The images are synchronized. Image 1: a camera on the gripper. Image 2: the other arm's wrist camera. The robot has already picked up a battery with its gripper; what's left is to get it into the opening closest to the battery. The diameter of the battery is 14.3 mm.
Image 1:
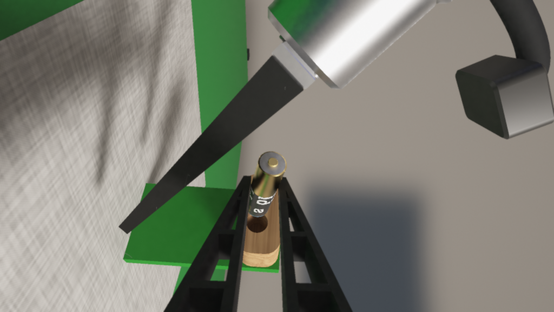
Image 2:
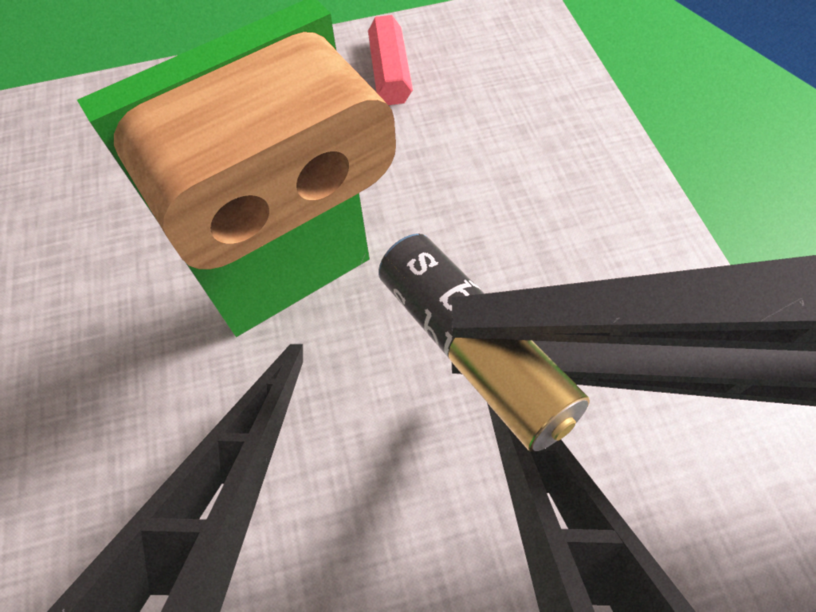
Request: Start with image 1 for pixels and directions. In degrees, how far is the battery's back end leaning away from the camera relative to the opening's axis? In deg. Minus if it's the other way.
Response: -0.9
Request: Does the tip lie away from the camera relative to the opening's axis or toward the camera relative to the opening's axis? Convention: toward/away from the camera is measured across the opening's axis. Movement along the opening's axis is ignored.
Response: Toward
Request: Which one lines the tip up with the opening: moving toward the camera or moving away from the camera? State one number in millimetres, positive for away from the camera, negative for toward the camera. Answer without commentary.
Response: 2.6
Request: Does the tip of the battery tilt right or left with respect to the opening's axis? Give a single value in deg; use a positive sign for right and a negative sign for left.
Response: -8.7
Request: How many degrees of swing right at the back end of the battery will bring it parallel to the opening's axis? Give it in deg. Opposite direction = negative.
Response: -8.7
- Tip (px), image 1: (257, 206)
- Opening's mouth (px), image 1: (257, 222)
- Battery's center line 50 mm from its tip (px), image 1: (272, 163)
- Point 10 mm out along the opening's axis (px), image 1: (257, 216)
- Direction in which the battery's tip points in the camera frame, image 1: [-0.19, 0.54, 0.82]
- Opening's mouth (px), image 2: (323, 176)
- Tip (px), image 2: (404, 259)
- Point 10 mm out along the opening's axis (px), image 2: (344, 202)
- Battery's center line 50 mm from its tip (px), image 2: (560, 426)
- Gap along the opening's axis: 31.4 mm
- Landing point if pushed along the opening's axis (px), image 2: (332, 171)
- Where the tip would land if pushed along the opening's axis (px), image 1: (257, 226)
